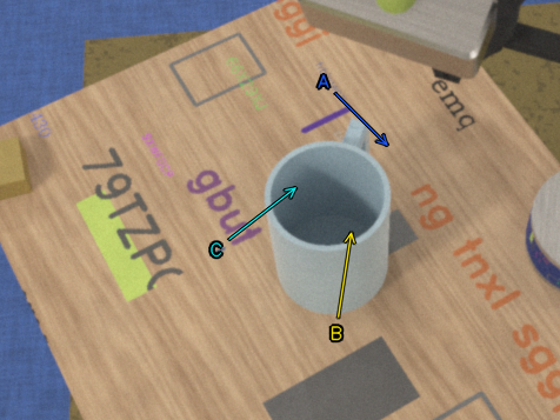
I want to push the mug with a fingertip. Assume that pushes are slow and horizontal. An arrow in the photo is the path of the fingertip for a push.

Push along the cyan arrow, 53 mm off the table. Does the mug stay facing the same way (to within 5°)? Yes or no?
No
